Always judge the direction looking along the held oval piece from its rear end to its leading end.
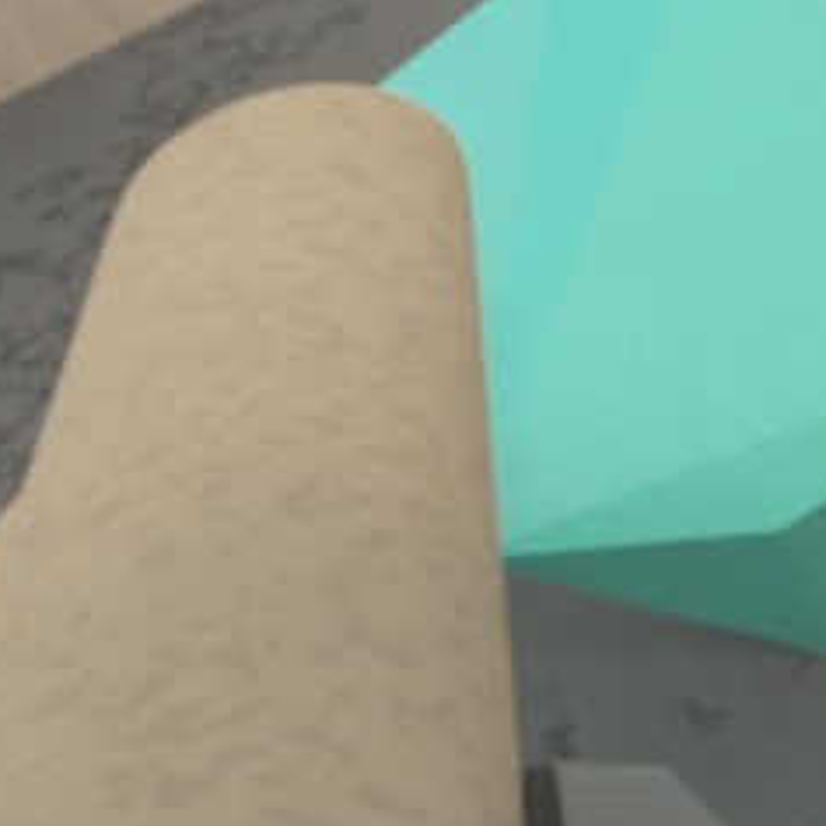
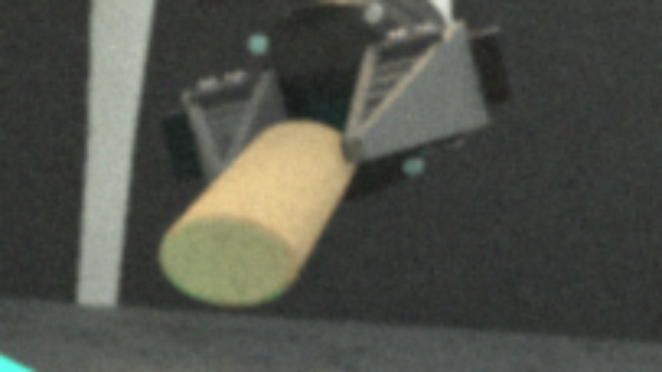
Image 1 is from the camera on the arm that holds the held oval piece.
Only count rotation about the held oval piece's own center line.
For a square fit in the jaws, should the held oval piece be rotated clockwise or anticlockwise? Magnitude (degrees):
20° clockwise
